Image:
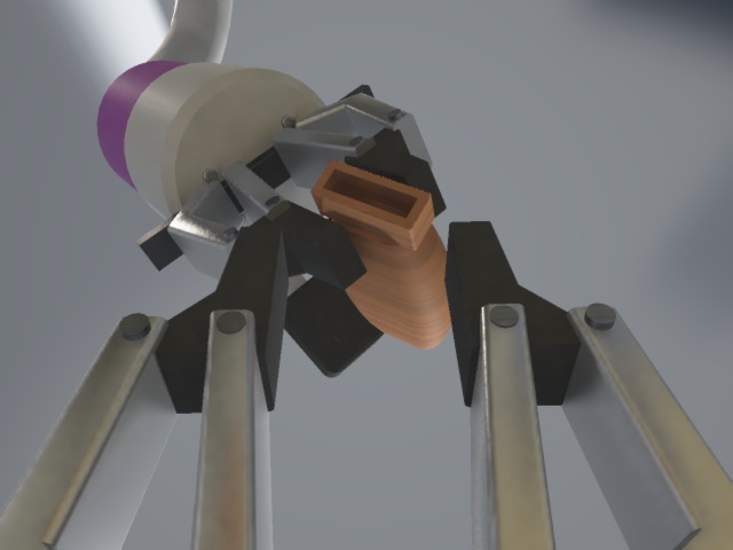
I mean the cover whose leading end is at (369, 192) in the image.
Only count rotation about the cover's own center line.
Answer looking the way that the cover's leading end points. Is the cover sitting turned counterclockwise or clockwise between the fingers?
Clockwise
